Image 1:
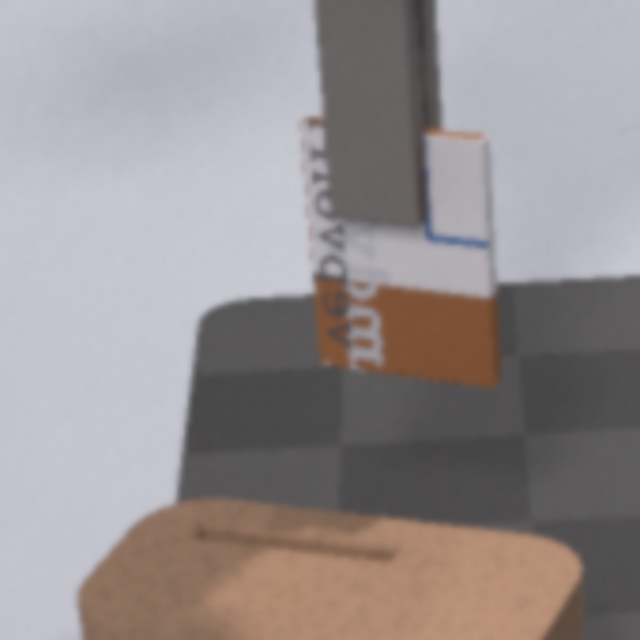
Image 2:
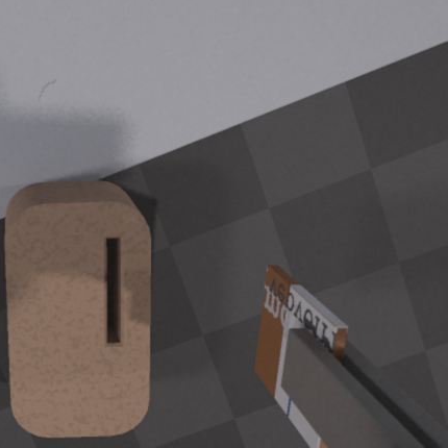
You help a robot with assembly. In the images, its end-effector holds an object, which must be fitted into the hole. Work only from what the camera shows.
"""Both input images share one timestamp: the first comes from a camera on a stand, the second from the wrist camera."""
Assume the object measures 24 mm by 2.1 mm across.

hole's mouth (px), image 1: (294, 541)
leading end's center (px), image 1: (410, 373)
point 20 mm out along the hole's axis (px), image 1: (280, 388)
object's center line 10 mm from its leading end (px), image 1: (405, 299)
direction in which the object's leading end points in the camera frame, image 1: [0.06, 0.82, 0.57]
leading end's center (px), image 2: (265, 318)
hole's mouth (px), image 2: (114, 292)
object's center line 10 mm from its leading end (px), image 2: (283, 338)
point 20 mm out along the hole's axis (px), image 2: (128, 329)
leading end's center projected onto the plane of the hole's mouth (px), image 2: (253, 304)
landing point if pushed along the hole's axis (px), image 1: (413, 430)

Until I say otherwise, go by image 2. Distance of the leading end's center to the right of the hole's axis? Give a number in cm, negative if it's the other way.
3.12

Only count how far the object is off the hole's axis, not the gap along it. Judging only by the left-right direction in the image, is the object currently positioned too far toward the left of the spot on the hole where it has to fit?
No

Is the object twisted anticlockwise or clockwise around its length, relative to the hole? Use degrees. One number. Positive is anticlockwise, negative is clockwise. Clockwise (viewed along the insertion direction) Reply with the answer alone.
-4

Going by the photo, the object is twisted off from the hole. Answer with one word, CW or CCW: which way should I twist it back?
CCW

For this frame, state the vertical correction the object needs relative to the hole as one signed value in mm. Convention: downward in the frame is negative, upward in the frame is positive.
+2.7 mm

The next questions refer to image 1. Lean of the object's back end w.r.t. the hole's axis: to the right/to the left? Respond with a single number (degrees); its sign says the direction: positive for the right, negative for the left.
0
